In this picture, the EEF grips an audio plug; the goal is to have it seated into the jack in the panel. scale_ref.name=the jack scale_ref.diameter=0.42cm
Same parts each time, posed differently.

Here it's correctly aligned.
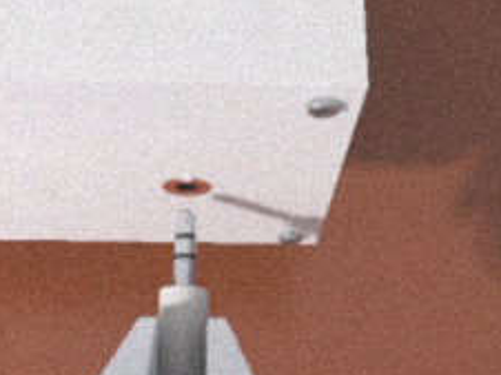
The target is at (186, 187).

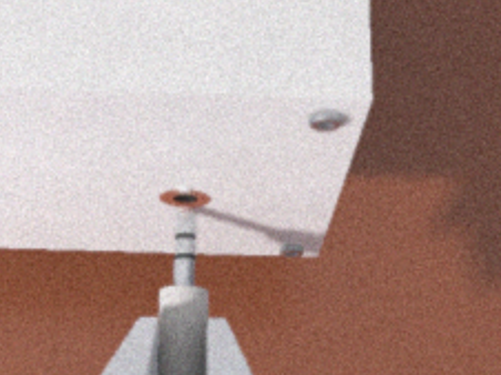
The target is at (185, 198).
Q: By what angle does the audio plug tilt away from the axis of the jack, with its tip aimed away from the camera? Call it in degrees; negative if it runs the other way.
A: +0.1
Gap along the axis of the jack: 1.1 mm

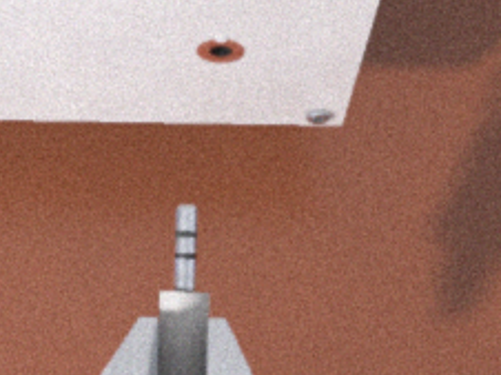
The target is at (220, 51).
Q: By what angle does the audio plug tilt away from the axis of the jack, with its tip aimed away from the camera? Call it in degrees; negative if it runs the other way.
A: -15.8
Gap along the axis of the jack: 30.1 mm

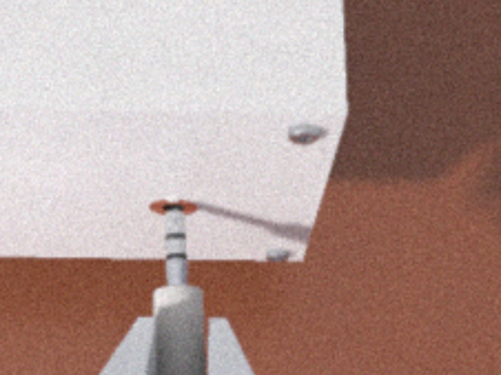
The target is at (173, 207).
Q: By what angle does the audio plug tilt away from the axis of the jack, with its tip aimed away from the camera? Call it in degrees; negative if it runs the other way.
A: +0.4
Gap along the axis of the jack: 2.4 mm

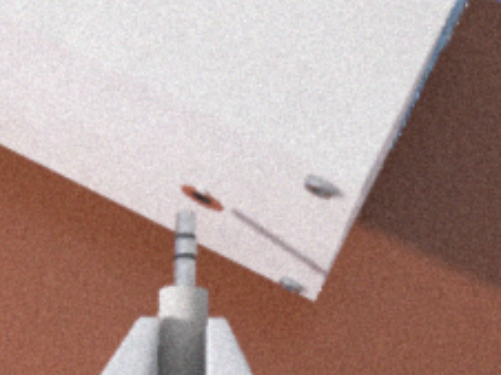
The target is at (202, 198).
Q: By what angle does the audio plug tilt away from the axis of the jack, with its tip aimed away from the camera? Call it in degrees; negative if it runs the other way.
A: +6.9
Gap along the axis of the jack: 5.4 mm

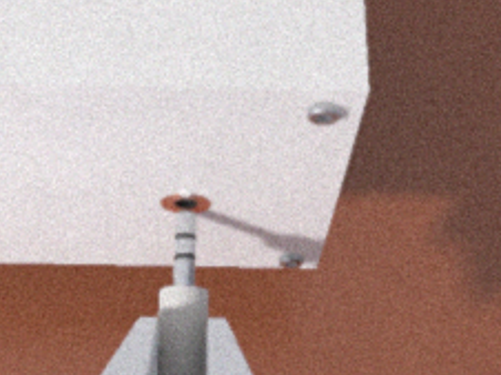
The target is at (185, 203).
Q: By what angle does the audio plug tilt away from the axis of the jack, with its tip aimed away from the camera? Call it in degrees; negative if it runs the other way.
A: -3.5
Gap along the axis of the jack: 1.0 mm

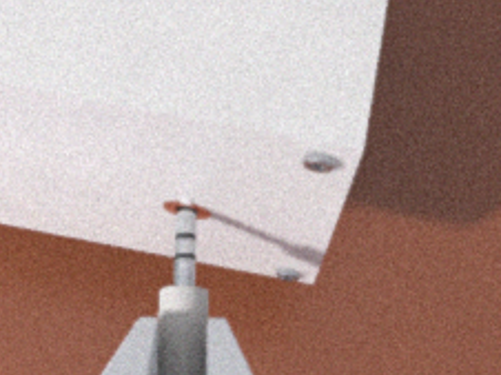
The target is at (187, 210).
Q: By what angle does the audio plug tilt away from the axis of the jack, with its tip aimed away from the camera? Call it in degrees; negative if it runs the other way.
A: +1.5
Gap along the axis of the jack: 1.6 mm

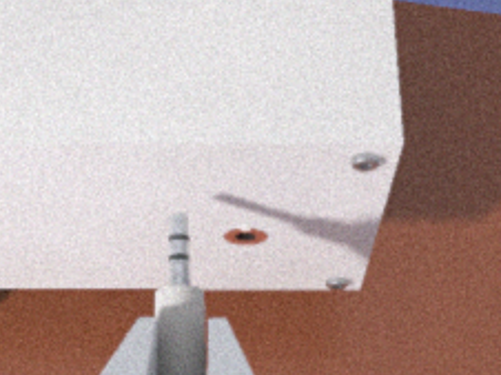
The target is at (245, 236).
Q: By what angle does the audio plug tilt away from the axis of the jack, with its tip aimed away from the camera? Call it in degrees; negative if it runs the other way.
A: -0.7
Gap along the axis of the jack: 6.0 mm
